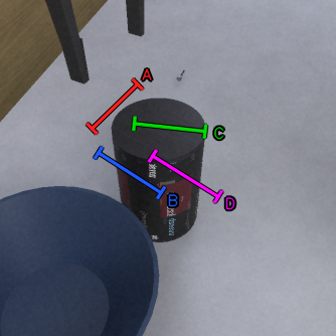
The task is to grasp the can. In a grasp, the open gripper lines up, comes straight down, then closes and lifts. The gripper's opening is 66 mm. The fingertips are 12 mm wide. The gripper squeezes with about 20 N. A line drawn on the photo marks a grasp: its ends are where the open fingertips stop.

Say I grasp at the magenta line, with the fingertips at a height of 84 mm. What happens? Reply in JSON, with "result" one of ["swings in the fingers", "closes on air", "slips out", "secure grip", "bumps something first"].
{"result": "bumps something first"}
